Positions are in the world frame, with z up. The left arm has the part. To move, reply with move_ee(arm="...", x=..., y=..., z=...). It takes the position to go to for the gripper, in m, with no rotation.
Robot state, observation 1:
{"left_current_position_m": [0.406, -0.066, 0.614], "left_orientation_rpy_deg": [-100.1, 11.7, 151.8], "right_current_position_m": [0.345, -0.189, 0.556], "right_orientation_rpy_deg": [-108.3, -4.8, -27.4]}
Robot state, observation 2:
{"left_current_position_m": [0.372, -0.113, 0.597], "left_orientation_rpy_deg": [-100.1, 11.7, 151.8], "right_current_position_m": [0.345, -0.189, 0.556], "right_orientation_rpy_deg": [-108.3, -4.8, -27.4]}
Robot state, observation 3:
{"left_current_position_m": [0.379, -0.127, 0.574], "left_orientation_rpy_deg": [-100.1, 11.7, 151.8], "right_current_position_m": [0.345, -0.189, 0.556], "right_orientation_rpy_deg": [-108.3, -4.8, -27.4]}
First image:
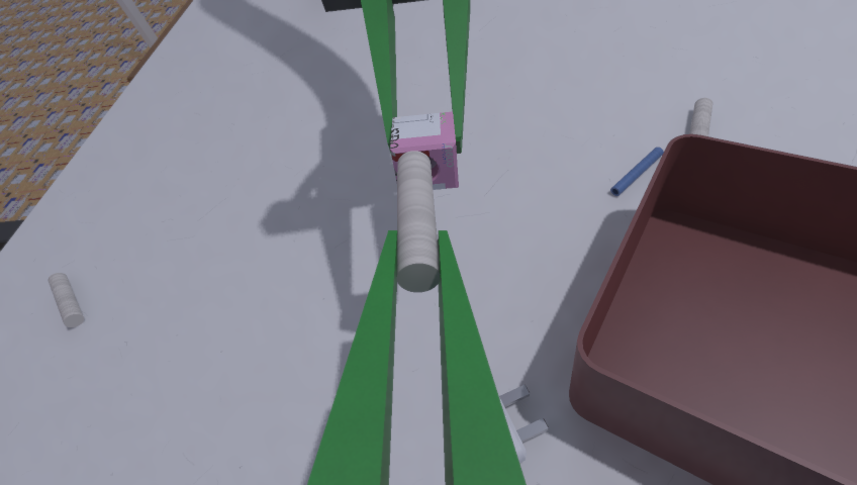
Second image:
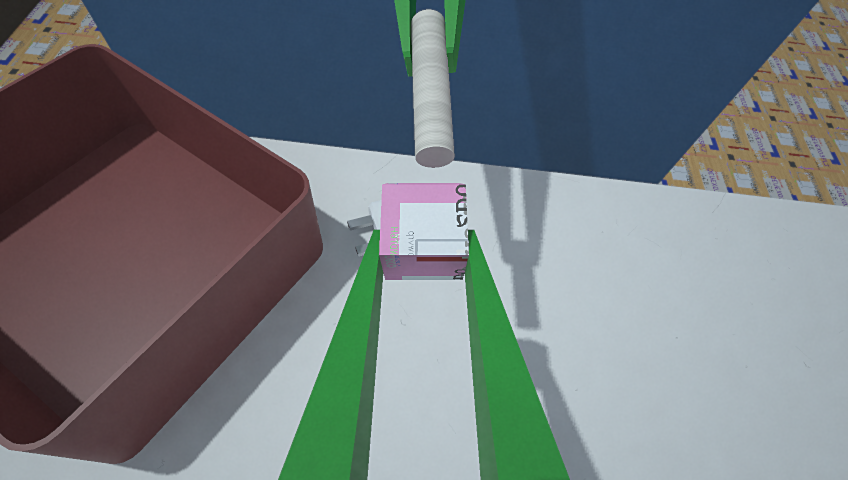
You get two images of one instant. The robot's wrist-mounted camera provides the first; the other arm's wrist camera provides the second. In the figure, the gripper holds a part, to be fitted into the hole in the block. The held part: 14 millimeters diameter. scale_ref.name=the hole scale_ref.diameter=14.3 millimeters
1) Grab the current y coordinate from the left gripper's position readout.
-0.127 m
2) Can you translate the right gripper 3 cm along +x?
move_ee(arm="right", x=0.375, y=-0.189, z=0.556)
